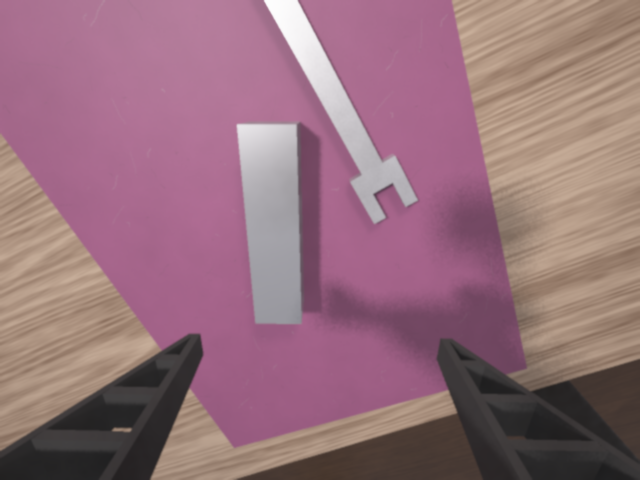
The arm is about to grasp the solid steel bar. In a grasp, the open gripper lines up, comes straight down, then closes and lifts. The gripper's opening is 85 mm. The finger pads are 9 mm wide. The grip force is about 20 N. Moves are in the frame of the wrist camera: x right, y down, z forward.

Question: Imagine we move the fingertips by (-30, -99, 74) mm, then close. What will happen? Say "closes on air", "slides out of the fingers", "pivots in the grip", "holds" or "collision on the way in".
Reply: pivots in the grip

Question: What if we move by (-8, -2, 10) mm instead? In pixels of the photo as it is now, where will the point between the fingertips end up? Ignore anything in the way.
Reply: (298, 332)

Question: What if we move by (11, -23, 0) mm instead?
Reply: (351, 281)

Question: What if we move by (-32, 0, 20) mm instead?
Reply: (243, 331)

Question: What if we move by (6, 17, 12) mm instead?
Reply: (335, 380)
